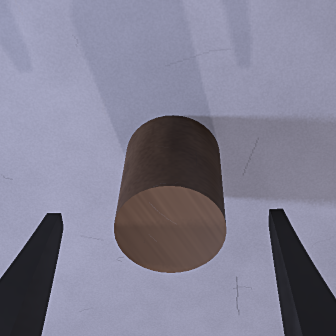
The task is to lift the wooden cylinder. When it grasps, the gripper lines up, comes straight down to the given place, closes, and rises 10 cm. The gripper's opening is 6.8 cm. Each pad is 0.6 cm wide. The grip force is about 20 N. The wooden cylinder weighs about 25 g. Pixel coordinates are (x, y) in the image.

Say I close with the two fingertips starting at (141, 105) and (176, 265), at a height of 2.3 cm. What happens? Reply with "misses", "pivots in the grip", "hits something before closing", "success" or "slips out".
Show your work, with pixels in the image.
Way in: clear.
The fingers overlap it by 2.0 cm from their tips.
Width at the pads: 3.4 cm
Once gripped, the pads press on it head-on.
Weight: about 25 g
Center of mass: (171, 190), 0.4 cm horizontally from the middle of where it's gripped
The pads can hold that.
Answer: success
